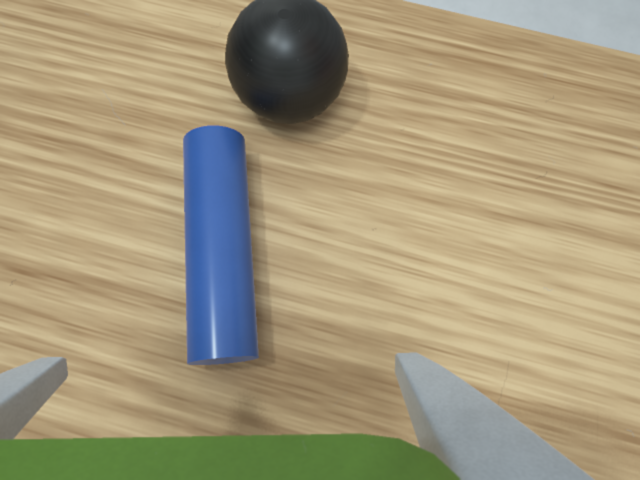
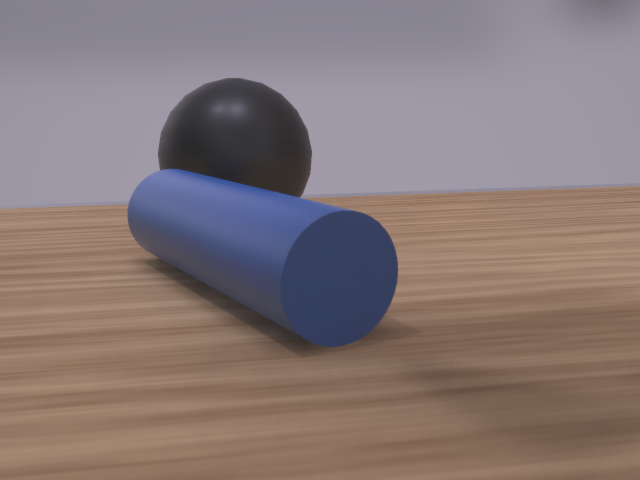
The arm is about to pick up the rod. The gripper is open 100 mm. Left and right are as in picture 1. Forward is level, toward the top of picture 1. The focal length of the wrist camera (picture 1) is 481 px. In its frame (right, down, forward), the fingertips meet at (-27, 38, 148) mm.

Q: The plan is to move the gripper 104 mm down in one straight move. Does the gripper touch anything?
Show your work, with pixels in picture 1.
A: Path of the gripper's tip: (232, 365) to (262, 378)
Height above the table: 125 mm to 21 mm
Nothing is in the way.
Answer: No

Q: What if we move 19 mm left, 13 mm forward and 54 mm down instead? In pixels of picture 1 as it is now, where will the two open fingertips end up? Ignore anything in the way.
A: (87, 343) and (326, 340)

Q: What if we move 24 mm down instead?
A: (100, 370) and (383, 366)

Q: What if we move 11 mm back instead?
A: (61, 404) and (396, 399)

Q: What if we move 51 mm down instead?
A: (127, 374) and (373, 371)

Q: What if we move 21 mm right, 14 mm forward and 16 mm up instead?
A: (123, 312) and (474, 308)

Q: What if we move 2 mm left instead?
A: (60, 367) and (387, 362)

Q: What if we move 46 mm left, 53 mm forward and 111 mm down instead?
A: (93, 281) and (274, 279)

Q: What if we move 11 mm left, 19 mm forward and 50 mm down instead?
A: (105, 327) and (347, 325)
